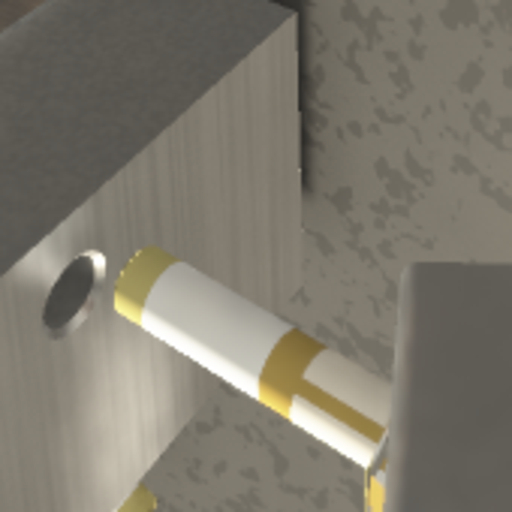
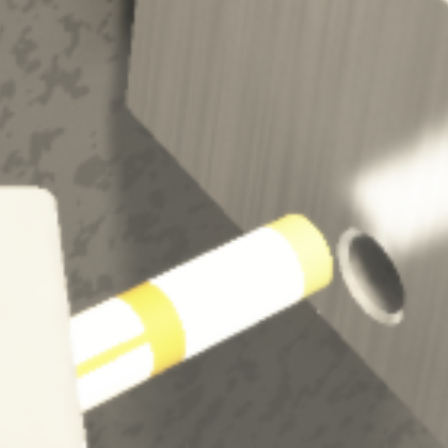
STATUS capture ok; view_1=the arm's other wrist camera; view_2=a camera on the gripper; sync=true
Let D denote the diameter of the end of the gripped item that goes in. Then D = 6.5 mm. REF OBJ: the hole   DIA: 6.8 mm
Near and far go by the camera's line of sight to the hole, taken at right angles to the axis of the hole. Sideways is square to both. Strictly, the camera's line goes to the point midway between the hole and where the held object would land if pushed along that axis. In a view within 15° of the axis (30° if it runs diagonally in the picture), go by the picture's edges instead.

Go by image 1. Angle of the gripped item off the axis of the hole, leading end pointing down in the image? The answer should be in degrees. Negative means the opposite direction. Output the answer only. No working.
-3.0
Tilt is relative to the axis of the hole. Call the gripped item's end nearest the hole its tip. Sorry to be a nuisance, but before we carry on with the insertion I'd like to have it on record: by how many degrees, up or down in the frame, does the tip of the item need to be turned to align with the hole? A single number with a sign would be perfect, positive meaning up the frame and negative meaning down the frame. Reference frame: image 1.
-3.0°
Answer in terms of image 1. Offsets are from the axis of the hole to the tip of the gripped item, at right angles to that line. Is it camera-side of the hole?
No.
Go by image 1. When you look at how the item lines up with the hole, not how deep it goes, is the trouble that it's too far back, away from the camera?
Yes
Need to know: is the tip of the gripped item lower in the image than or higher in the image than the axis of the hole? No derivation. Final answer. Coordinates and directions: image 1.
higher
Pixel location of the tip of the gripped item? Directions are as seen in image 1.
(134, 276)
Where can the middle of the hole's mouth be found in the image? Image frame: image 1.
(74, 294)
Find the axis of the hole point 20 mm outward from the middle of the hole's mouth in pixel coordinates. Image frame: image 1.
(244, 386)
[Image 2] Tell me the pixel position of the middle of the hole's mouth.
(370, 276)
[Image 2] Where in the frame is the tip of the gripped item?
(309, 249)
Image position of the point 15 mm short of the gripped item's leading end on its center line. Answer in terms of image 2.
(185, 310)
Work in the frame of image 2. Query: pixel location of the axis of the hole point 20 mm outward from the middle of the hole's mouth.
(198, 364)
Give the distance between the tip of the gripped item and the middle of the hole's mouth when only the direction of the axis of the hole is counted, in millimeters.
3.1
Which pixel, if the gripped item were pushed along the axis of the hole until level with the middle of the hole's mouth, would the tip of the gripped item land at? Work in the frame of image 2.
(334, 237)
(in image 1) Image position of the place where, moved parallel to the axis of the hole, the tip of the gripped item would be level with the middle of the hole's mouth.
(109, 263)
